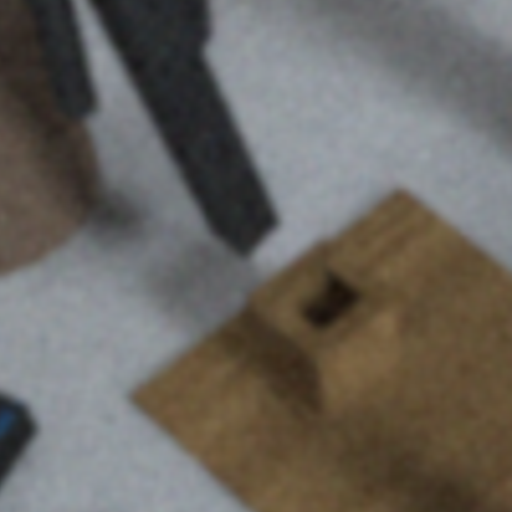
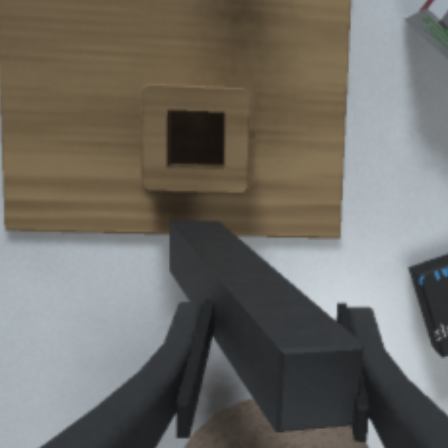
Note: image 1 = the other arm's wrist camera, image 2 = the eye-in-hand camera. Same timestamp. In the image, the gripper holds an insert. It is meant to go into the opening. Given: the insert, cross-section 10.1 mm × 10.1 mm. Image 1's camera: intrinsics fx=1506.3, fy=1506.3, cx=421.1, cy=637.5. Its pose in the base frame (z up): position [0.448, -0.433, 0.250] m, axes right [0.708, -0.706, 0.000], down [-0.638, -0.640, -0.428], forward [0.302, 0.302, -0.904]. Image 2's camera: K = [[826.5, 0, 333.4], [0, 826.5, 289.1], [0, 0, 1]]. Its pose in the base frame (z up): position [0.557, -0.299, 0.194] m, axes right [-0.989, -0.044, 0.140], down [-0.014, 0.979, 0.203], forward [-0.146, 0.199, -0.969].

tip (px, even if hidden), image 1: (246, 228)
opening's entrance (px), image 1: (322, 297)
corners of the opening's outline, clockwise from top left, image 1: (278, 297), (323, 262), (366, 297), (321, 333)
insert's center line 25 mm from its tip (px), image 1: (206, 146)
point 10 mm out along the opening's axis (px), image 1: (319, 262)
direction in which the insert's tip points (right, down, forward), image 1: [0.18, 0.32, 0.93]
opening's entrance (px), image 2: (196, 140)
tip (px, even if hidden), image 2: (193, 245)
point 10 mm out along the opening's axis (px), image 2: (194, 141)
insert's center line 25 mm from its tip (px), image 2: (218, 273)
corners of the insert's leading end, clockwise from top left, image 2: (171, 223), (216, 223), (215, 266), (171, 267)
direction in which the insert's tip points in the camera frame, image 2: [-0.33, -0.25, 0.91]
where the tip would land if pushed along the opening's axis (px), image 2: (193, 244)
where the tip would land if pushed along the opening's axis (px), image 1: (247, 233)
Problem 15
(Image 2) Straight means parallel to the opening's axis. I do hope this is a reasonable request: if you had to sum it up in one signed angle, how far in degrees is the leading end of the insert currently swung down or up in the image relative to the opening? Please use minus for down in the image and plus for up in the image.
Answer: +3°
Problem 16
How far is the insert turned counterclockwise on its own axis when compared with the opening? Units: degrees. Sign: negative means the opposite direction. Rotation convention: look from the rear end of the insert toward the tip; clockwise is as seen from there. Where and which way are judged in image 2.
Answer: 0
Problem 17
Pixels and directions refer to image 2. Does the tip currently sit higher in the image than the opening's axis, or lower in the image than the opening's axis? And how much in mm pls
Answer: 21.2 mm lower
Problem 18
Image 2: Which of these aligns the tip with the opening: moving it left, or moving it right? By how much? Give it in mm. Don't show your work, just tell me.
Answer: 1.2 mm right
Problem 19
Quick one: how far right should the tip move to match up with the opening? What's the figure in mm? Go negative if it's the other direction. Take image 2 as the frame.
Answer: 1.2
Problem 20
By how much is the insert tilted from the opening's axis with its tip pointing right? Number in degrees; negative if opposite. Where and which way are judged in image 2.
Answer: -11
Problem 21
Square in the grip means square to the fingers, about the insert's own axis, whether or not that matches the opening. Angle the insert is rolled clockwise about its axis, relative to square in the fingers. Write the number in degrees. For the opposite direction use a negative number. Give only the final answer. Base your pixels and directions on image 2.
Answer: 1
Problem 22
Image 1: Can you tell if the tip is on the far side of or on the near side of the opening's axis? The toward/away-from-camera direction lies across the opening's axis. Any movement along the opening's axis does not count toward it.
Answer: far side
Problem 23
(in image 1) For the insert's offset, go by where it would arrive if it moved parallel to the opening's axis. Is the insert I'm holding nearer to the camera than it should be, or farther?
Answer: It's farther than it should be.
